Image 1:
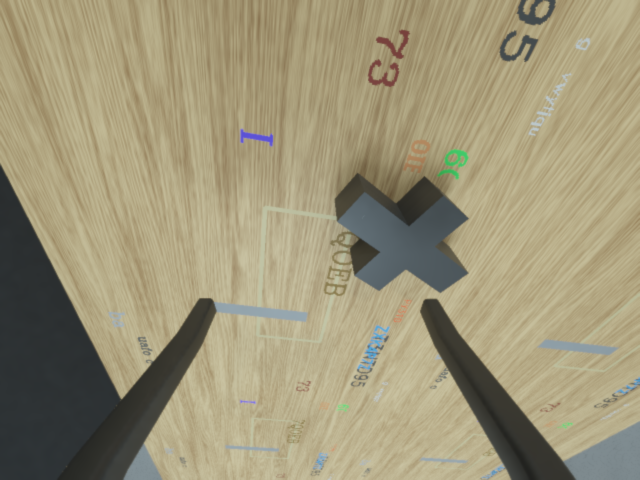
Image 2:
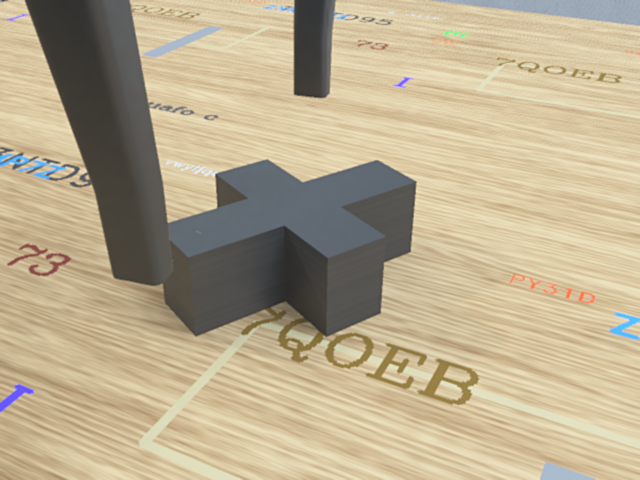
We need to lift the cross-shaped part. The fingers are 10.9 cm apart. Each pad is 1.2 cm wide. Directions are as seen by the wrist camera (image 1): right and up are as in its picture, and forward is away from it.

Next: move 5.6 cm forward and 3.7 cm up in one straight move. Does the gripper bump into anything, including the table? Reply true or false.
true

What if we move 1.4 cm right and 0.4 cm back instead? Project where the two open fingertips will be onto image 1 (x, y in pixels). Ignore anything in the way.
(239, 307) and (452, 308)

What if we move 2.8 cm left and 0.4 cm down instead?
(162, 312) and (369, 313)

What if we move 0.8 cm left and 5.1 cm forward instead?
(231, 288) and (382, 288)

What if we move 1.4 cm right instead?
(242, 305) and (448, 306)

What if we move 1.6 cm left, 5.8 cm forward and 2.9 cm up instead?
(224, 247) and (369, 248)

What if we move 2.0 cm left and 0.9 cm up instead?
(178, 288) and (384, 289)

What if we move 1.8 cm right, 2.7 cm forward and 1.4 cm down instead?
(260, 317) and (433, 317)

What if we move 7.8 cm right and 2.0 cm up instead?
(362, 267) and (568, 267)
